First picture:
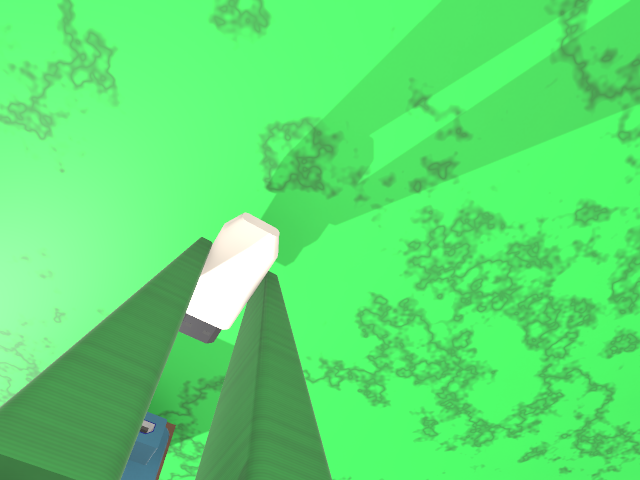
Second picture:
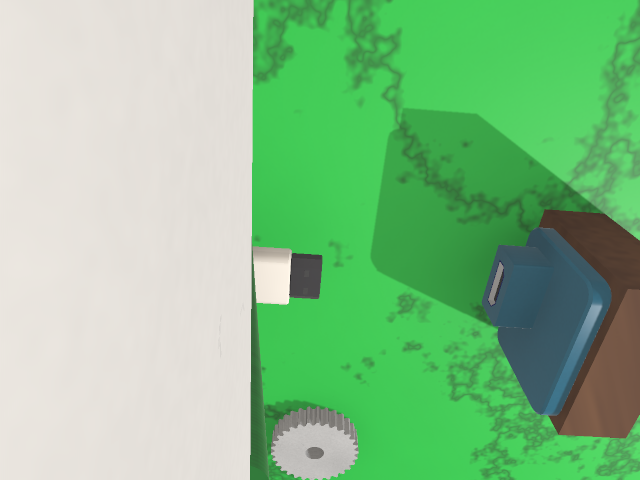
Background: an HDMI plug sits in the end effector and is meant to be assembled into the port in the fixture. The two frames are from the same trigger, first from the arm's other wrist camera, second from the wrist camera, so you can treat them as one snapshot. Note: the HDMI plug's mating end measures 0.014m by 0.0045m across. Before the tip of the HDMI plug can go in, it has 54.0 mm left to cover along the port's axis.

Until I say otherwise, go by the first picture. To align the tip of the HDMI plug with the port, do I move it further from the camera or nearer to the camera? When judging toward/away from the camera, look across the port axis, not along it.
Further

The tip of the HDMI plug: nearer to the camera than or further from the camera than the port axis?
Nearer

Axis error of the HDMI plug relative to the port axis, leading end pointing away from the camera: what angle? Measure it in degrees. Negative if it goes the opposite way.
0

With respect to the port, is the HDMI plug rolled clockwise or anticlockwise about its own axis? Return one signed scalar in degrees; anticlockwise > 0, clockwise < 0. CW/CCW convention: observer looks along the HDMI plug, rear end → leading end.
-1

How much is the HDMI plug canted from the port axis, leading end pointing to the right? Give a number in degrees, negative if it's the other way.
0

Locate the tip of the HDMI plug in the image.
[193, 333]

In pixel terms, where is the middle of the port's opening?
[134, 423]

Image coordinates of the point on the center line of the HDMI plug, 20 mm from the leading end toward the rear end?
[220, 289]

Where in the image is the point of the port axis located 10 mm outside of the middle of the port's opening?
[144, 407]

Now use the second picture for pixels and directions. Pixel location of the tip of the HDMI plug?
[320, 279]

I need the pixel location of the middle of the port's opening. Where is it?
[496, 285]

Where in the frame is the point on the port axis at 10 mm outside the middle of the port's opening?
[464, 283]

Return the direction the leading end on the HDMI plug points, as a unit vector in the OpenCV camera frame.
[1.00, 0.07, 0.03]

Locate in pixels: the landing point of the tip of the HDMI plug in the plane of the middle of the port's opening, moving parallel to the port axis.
[500, 291]

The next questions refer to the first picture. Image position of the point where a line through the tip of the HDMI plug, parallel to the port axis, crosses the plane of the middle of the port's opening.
[132, 430]
